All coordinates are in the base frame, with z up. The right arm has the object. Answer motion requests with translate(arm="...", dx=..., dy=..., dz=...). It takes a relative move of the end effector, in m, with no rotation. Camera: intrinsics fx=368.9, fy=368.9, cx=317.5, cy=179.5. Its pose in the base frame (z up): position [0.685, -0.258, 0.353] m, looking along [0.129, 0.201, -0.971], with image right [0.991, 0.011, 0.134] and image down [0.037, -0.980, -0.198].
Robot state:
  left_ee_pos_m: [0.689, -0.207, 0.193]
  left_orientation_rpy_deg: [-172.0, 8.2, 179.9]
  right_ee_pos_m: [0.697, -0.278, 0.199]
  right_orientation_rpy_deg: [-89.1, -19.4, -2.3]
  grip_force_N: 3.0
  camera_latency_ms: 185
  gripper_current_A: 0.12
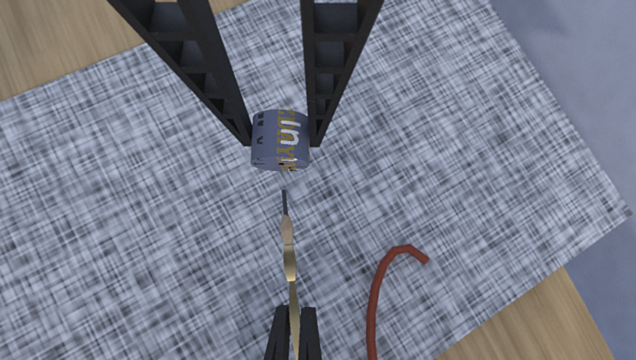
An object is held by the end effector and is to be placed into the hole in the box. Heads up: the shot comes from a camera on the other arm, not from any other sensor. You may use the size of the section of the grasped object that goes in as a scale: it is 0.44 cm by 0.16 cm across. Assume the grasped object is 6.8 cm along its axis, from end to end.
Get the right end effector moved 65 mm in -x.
translate(arm="right", dx=-0.065, dy=0.000, dz=0.000)
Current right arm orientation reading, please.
[-89.1, -19.4, -2.3]
